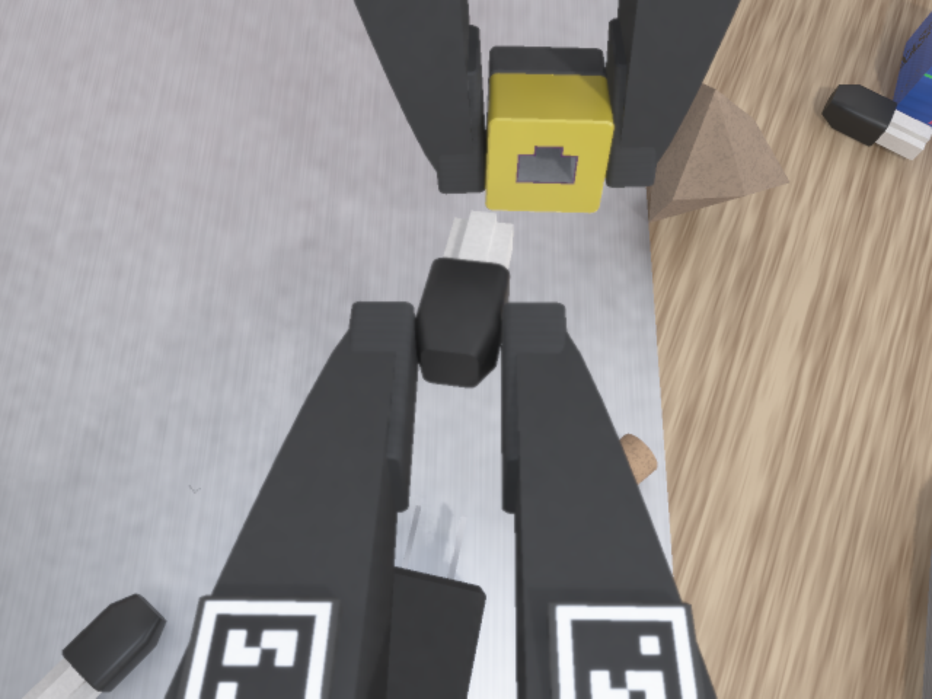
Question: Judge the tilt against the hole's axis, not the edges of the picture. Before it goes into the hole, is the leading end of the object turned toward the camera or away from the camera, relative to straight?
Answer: away
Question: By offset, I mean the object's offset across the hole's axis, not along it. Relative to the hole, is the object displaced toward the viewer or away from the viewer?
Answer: Toward the viewer
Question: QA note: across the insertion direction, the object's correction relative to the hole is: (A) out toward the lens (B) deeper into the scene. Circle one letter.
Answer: B
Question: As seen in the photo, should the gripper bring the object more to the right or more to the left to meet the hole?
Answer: It should bring it more to the right.
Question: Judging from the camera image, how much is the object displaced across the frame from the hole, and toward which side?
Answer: 13.1 mm toward the left
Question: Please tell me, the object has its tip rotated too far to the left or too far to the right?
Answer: Too far to the right.
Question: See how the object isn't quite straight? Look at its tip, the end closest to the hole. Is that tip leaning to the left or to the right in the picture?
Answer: Right
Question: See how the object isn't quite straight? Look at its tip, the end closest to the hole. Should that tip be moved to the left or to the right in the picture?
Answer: Left
